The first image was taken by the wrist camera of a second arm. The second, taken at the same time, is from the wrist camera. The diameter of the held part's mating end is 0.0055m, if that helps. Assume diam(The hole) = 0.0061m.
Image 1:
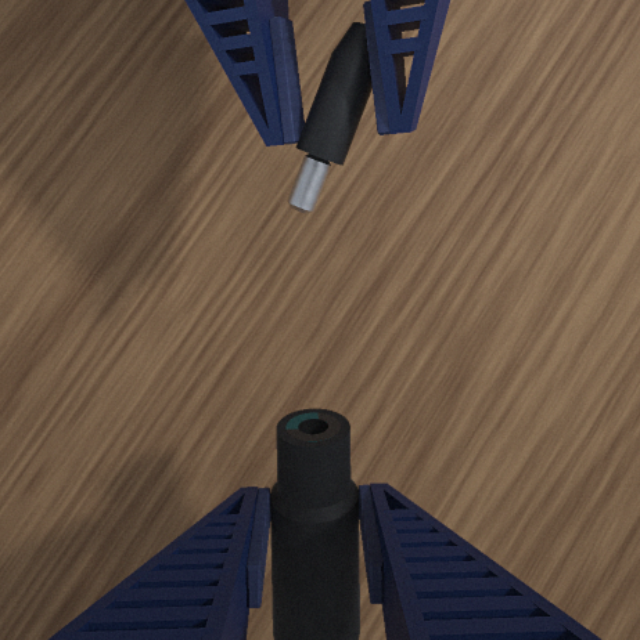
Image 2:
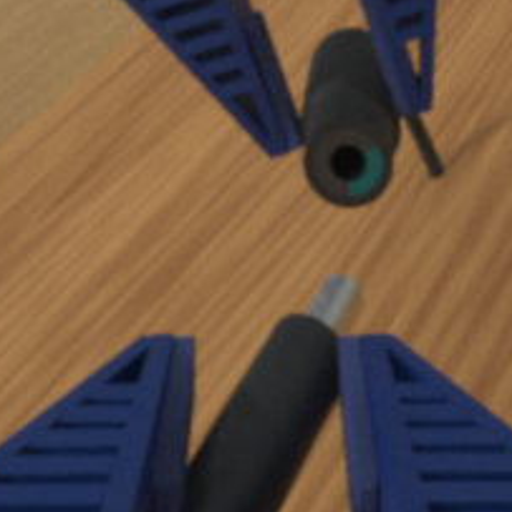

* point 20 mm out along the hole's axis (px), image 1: [311, 328]
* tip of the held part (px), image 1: [298, 210]
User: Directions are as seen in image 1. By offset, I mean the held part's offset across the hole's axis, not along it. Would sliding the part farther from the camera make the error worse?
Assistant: No
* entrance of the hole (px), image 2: [348, 162]
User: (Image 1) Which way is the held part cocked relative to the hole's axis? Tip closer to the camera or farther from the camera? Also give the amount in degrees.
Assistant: closer, 2 degrees
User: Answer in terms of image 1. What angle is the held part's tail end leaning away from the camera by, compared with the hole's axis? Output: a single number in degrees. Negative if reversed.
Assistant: 2
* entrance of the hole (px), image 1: [313, 426]
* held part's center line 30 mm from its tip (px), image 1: [354, 64]
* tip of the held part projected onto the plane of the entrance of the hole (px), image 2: [353, 139]
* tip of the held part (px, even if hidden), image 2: [345, 290]
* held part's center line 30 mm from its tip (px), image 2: [232, 489]
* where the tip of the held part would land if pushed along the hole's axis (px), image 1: [302, 435]
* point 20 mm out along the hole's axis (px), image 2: [344, 223]
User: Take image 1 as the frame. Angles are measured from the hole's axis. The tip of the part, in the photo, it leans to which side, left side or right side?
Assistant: left
